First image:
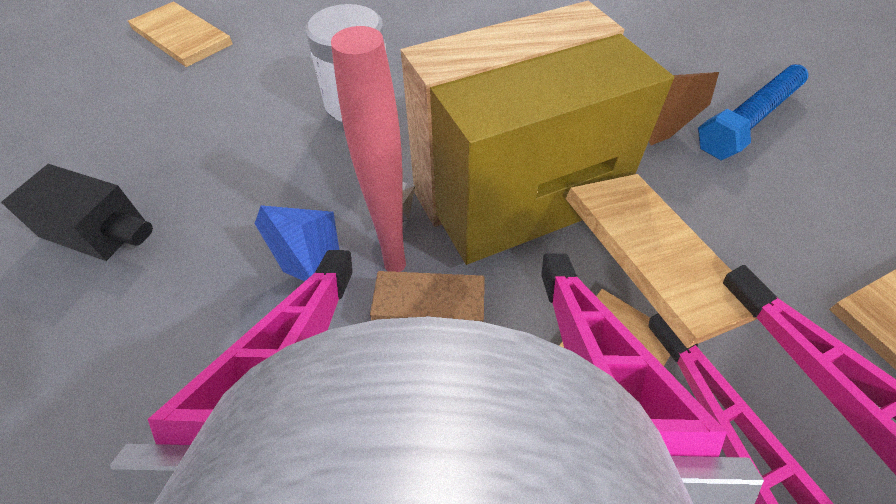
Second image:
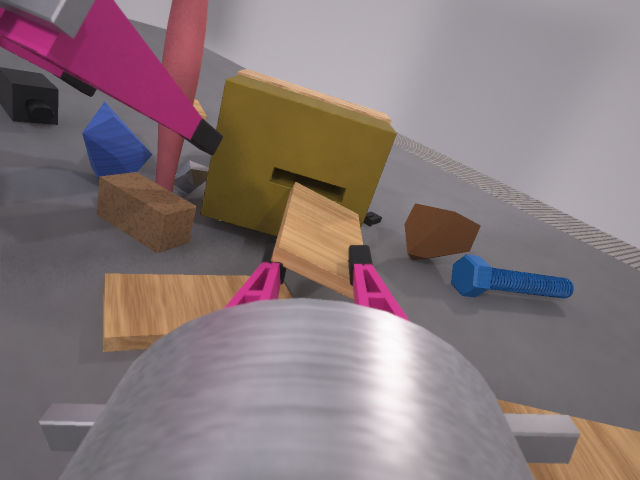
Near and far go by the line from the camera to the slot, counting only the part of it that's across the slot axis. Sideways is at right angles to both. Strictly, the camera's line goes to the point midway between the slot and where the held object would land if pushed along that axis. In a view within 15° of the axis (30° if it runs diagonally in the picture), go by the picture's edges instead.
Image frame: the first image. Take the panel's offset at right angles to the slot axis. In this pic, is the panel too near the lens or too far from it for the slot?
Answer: Too far
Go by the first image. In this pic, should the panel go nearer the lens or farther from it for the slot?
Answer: Nearer
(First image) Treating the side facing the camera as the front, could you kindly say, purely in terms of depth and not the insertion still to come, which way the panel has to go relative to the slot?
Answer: Toward the front
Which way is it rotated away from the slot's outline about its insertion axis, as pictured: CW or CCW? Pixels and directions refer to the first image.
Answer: CW
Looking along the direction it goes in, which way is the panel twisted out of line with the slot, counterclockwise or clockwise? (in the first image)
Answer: It's twisted 11° clockwise out of line.
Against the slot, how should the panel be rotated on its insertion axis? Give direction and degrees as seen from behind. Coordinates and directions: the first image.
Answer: Anticlockwise 11°
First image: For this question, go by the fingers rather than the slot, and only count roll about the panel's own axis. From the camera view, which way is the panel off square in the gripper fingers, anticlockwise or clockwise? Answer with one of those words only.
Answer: clockwise
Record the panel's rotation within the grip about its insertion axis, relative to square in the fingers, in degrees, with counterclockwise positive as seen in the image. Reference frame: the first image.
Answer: -28°
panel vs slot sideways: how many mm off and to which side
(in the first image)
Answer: 6.0 mm, right
